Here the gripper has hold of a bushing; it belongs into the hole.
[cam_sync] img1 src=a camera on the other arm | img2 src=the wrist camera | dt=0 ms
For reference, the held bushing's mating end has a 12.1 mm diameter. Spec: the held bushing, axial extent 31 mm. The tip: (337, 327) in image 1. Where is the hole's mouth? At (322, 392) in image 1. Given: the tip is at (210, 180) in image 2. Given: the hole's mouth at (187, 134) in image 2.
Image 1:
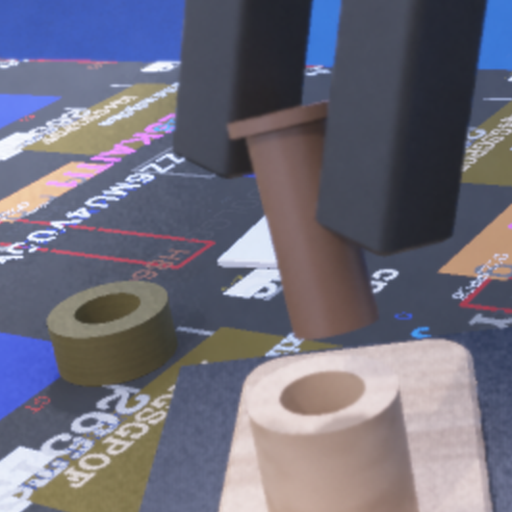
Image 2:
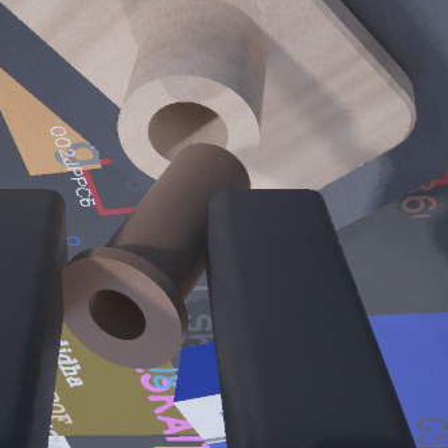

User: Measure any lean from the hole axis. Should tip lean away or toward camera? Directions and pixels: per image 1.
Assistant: away

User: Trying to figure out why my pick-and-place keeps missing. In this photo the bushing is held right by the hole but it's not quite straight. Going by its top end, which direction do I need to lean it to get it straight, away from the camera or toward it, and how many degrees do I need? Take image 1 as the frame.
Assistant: Toward the camera, 17°

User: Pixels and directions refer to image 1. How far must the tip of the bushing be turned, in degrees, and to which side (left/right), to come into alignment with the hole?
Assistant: 4 degrees, left

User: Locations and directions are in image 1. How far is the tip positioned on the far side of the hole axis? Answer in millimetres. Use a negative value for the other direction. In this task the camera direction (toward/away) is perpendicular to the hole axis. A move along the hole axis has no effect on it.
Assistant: -3

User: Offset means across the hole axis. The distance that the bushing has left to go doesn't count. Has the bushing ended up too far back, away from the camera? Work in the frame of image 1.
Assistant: No
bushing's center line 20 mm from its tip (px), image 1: (302, 185)
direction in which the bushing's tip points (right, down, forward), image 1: [0.24, 0.97, 0.00]
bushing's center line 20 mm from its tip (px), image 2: (153, 262)
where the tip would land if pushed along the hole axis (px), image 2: (217, 132)
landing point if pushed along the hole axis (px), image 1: (349, 398)

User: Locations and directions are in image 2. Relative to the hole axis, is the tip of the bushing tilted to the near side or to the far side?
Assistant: far side

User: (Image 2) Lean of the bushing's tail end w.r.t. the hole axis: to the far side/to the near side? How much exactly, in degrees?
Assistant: 6° to the near side
